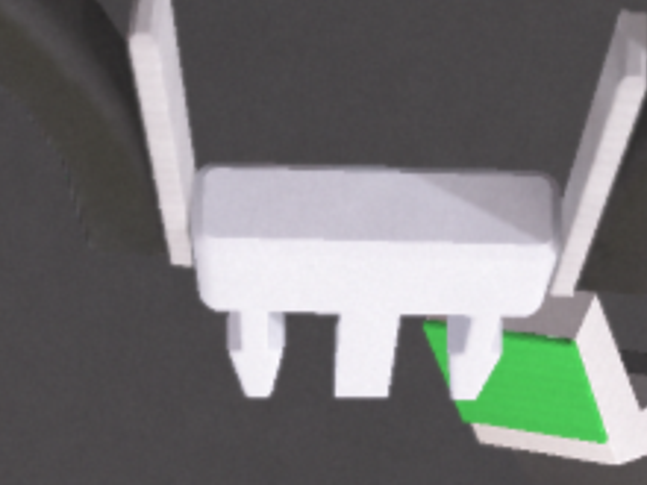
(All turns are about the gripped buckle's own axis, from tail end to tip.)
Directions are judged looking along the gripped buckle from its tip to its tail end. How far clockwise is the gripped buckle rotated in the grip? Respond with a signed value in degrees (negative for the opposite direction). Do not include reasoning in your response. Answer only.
3.9

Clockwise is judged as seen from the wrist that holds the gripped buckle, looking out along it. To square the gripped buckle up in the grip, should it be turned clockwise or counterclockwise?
Clockwise

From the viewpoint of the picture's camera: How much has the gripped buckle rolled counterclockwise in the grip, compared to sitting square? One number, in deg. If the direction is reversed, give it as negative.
3.9

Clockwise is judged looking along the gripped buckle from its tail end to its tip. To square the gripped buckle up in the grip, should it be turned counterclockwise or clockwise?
Clockwise
